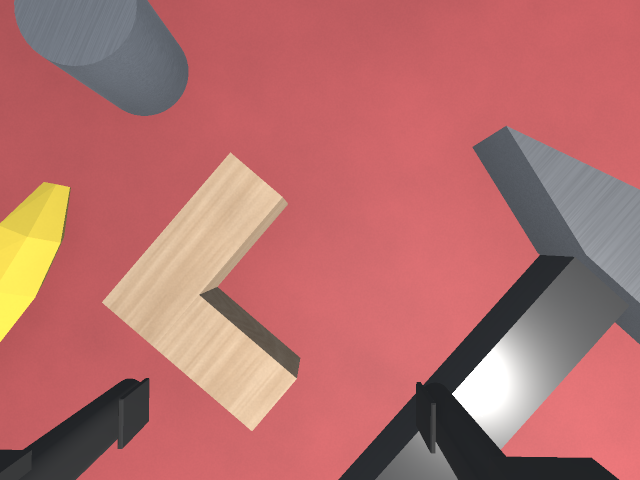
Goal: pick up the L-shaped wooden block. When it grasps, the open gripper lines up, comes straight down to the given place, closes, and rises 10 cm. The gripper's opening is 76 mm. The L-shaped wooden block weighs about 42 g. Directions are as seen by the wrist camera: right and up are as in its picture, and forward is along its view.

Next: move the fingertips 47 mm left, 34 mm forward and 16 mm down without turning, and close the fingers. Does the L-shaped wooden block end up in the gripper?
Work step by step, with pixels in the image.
Open fingertips: [66, 403] and [268, 406]
Their height above the table: 17 mm
Way in: a finger hits the L-shaped wooden block at [269, 398].
Answer: No
